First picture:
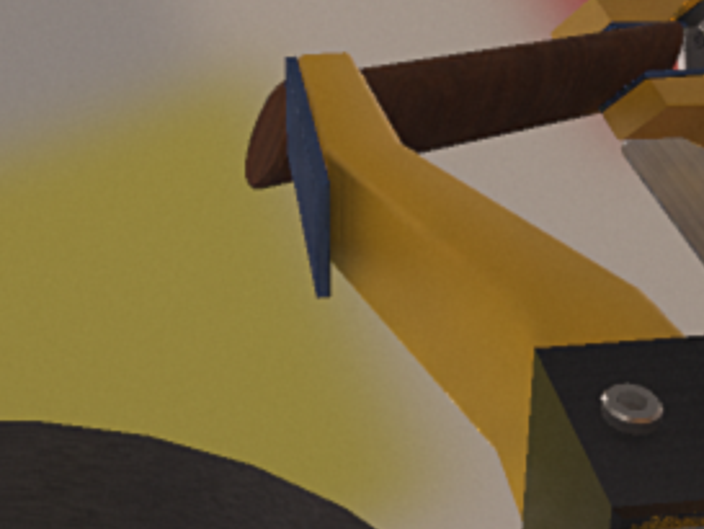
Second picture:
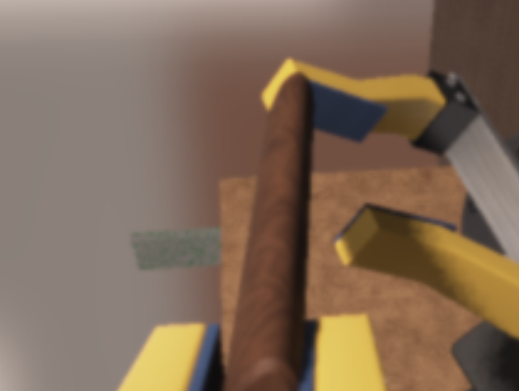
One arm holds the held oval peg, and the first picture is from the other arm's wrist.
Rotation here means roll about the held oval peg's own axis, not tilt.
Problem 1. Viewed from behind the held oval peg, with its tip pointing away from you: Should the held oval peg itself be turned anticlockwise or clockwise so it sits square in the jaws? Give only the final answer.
Anticlockwise

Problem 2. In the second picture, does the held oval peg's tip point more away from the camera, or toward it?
Away

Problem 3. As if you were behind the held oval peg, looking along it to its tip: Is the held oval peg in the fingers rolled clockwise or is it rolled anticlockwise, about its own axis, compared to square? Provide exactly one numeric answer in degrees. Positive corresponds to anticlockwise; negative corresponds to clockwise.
-15

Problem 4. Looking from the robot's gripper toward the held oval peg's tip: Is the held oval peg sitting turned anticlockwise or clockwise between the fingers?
Clockwise

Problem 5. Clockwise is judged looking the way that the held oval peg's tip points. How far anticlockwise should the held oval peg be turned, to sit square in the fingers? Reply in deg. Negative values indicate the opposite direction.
15
